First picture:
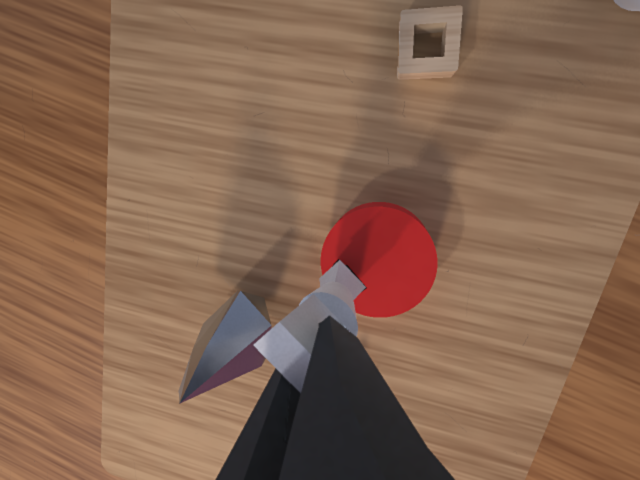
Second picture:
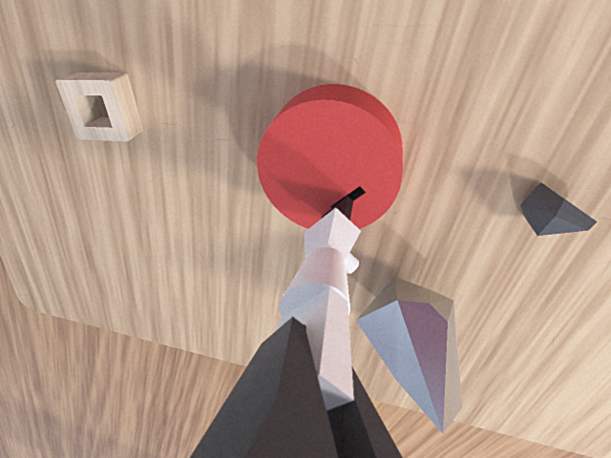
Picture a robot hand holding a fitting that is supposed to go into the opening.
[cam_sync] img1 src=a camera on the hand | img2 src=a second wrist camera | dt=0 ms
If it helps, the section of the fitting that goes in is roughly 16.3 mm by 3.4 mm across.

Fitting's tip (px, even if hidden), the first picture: (346, 271)
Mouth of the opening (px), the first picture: (354, 278)
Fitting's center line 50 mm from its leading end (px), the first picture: (331, 310)
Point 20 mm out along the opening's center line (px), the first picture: (350, 291)
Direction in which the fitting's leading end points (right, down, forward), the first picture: [0.20, -0.23, 0.95]
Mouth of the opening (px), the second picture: (347, 199)
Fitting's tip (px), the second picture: (337, 208)
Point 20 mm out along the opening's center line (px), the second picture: (342, 225)
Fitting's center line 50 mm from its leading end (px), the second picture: (318, 287)
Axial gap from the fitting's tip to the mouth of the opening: 1.5 mm
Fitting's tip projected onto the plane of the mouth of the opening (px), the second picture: (337, 206)
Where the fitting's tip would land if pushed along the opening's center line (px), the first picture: (347, 270)

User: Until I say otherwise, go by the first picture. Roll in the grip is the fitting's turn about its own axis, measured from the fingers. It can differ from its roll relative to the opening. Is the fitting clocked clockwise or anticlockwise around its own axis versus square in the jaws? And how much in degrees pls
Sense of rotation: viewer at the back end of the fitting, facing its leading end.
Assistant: 0 degrees

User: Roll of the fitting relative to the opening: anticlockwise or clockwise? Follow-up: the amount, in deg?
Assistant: Anticlockwise, 3 degrees

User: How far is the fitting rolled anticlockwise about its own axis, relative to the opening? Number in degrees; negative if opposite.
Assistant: +3

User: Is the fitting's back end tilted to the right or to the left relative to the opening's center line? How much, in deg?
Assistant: Left, 1 degree

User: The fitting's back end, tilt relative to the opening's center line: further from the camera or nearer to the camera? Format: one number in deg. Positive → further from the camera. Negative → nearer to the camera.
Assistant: +1

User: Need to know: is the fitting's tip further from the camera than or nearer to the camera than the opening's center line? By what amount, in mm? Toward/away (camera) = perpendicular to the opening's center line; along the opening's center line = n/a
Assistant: Nearer, 3.1 mm

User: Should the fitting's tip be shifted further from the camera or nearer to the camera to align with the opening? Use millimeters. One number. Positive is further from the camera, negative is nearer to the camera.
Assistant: +3.1

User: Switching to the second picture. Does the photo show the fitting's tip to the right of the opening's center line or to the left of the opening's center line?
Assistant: Left

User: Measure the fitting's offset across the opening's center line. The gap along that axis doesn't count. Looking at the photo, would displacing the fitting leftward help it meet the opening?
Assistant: No
